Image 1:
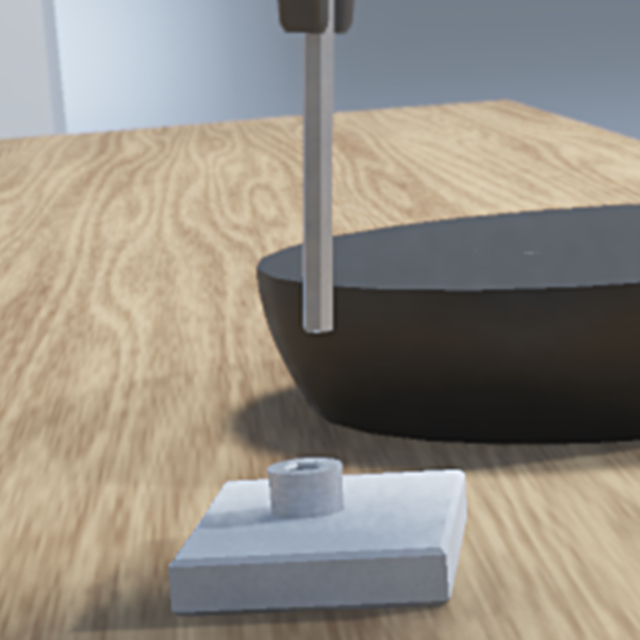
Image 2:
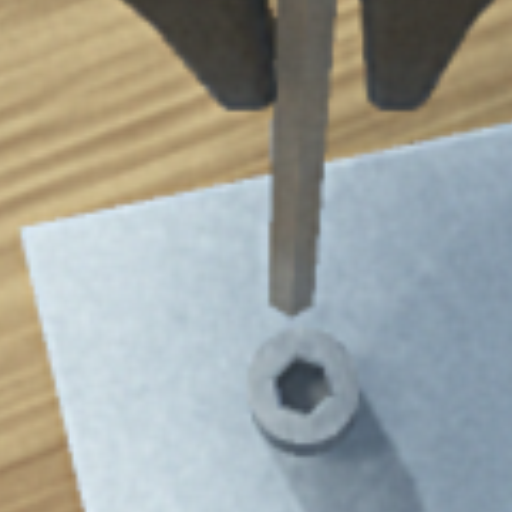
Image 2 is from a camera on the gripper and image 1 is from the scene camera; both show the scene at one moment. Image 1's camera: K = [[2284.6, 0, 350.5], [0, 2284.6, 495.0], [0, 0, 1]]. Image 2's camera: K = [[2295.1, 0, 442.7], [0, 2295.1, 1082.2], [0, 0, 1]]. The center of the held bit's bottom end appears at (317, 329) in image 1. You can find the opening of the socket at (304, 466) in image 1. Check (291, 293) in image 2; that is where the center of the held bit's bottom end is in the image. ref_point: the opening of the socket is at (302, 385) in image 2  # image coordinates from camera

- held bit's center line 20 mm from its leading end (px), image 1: (317, 152)
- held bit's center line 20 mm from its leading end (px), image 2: (296, 173)
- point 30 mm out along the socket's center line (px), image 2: (292, 278)
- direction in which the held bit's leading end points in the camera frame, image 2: [-0.08, 0.01, 1.00]
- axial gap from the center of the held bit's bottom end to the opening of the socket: 15.7 mm
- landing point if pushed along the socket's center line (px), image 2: (296, 348)
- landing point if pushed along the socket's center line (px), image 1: (327, 465)
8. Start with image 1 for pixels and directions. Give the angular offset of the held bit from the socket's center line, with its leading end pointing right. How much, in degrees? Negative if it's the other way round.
-4
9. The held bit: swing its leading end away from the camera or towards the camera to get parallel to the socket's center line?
towards
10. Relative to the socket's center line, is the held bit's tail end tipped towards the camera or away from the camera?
towards
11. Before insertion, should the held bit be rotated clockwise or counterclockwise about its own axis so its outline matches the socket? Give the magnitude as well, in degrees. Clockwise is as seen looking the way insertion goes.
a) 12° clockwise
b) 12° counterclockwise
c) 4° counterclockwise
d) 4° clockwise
b
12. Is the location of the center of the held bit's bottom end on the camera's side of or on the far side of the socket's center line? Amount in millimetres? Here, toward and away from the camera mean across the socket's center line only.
0.5 mm to the camera's side
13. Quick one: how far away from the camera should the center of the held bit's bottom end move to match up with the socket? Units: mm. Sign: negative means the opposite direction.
+0.5
